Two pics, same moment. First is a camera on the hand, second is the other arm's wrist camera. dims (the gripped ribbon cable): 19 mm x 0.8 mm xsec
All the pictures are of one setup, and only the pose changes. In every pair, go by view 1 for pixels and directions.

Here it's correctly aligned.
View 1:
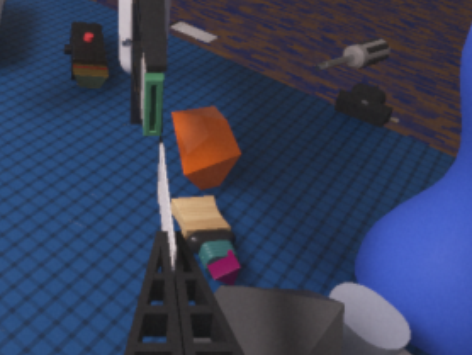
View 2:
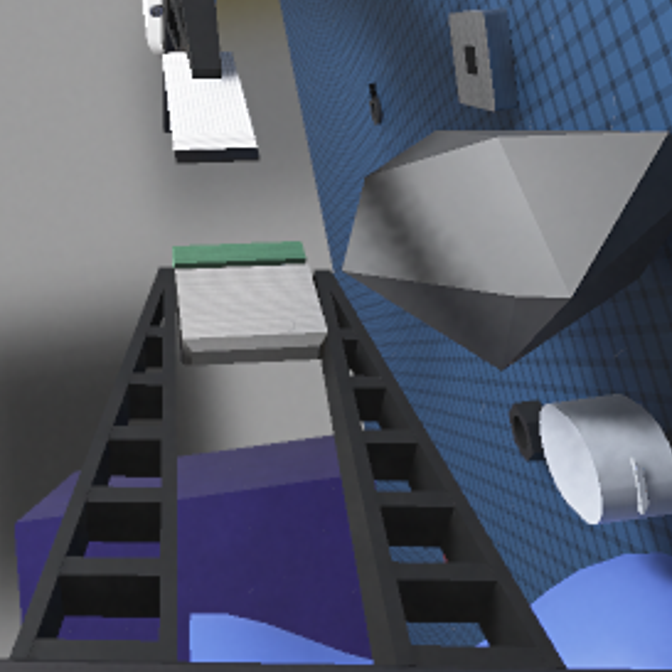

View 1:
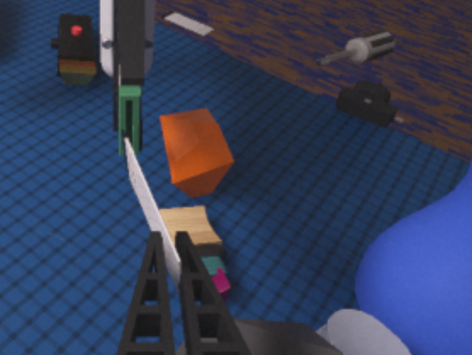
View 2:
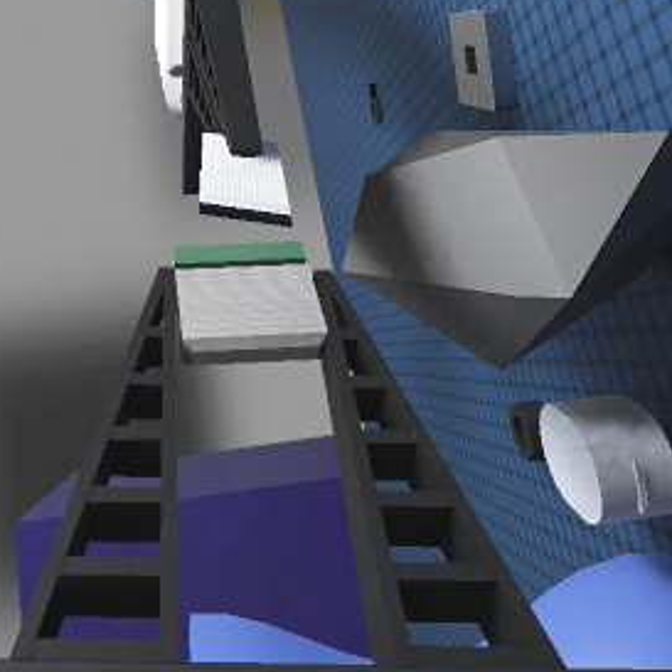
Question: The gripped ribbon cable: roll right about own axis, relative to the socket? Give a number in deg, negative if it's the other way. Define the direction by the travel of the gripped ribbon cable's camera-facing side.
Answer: -6.8
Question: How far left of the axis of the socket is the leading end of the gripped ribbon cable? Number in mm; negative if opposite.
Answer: 1.7
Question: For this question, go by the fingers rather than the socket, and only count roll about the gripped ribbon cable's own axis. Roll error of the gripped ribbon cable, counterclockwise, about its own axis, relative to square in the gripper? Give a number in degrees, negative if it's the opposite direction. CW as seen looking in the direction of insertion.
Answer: 5.7
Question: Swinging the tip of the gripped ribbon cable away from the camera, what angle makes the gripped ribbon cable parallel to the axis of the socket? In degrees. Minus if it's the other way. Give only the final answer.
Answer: 8.4
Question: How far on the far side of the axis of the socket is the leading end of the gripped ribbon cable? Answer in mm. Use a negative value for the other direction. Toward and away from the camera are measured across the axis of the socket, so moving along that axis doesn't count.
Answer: 2.9
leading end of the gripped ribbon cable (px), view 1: [124, 150]
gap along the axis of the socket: 8.3 mm

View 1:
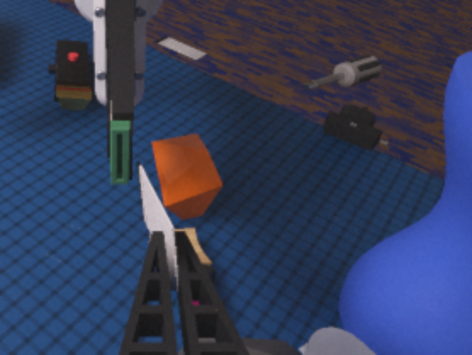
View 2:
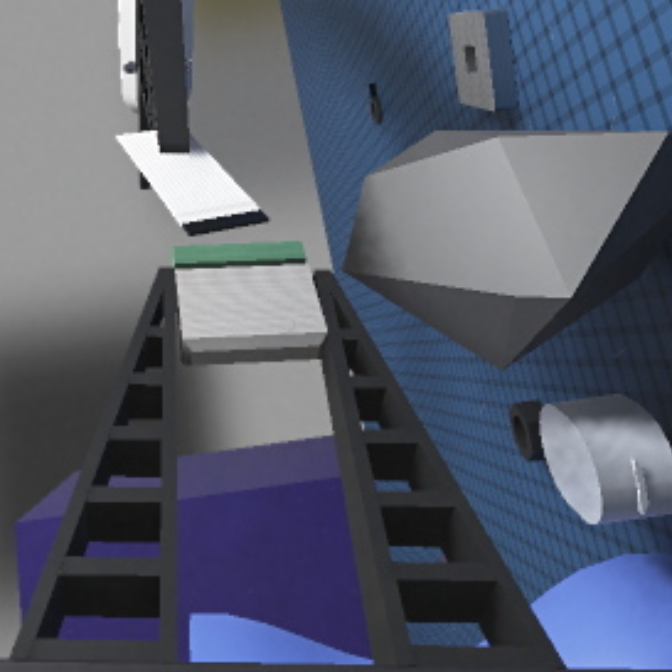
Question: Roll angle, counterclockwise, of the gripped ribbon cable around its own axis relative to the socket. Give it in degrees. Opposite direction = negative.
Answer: 4.7
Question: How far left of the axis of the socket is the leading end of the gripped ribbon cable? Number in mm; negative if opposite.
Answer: -6.4
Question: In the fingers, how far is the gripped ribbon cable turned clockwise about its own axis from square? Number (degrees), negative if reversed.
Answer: -6.0
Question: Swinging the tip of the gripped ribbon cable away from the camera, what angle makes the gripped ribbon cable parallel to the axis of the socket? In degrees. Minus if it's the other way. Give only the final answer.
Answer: -18.0
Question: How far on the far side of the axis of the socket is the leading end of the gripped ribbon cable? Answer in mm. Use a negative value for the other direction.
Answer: 1.4
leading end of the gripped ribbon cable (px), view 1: [140, 187]
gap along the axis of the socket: 14.6 mm
